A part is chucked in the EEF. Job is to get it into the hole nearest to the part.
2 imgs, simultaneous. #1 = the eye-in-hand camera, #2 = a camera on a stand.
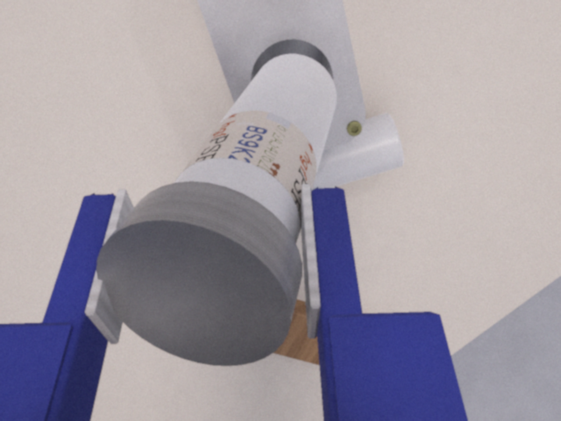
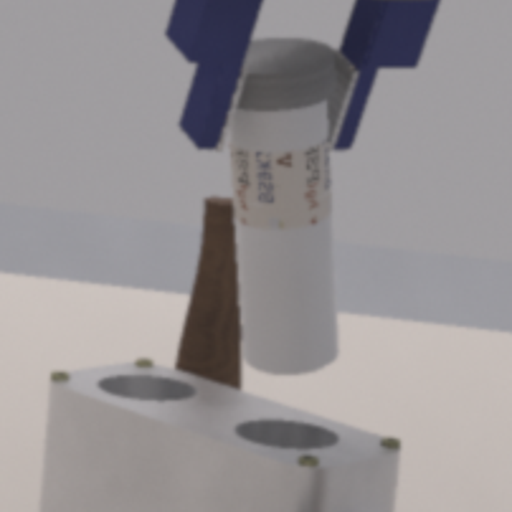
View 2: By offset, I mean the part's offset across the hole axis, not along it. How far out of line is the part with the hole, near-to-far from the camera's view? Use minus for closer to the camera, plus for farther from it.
+1.2 mm
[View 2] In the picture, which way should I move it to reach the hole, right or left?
right
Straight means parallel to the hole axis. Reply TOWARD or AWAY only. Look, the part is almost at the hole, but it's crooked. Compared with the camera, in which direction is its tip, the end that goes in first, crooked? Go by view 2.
AWAY
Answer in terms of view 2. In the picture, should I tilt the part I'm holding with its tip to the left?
Yes
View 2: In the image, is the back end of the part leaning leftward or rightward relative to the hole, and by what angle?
Leftward, 8°
